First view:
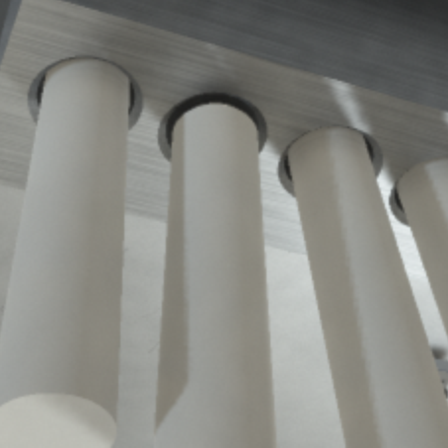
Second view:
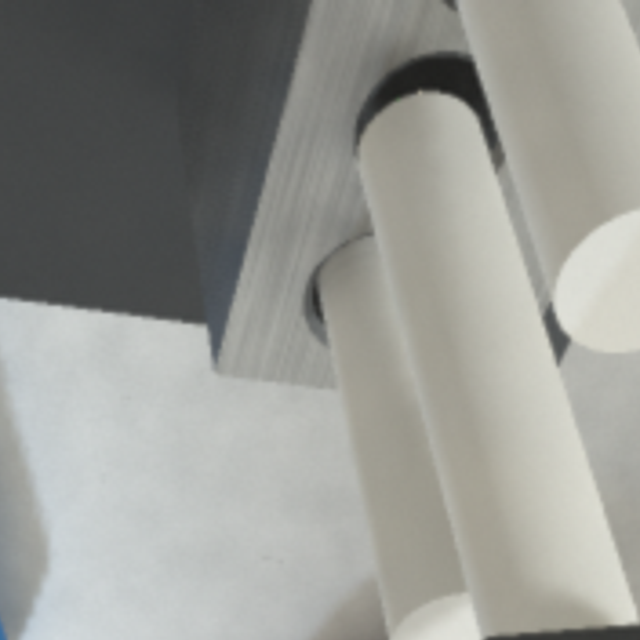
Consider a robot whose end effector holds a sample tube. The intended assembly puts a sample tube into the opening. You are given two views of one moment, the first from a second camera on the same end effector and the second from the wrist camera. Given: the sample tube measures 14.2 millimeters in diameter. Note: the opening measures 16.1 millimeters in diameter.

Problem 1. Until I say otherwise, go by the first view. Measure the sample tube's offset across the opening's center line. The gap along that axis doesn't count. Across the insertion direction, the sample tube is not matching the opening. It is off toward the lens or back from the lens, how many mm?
Toward the lens, 2 mm.
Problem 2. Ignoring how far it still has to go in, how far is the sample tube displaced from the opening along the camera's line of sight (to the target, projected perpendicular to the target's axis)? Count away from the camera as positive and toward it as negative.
-2 mm
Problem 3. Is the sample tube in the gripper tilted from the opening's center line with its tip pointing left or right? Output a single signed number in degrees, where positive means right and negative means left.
4
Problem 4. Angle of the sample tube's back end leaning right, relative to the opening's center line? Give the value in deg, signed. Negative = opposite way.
-4
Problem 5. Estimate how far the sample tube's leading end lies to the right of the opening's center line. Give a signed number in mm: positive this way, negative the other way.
0
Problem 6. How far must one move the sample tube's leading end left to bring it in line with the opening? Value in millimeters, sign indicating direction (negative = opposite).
0
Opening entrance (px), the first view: (212, 135)
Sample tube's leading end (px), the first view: (215, 132)
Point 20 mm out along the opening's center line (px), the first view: (220, 225)
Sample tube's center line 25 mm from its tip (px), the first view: (215, 254)
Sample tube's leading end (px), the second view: (417, 145)
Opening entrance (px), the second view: (436, 132)
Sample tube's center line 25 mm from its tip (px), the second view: (463, 301)
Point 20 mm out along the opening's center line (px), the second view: (468, 245)
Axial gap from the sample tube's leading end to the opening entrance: 2 mm
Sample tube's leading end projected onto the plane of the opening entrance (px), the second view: (414, 134)
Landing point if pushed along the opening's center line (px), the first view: (214, 124)
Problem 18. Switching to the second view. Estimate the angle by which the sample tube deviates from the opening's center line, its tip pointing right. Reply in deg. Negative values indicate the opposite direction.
-1
